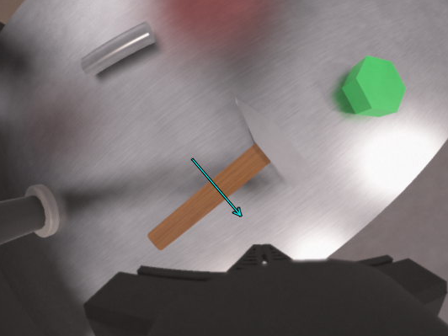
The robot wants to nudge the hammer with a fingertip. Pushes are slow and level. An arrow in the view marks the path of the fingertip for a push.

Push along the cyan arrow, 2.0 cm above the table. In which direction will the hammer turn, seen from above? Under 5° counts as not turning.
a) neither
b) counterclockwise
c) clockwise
b
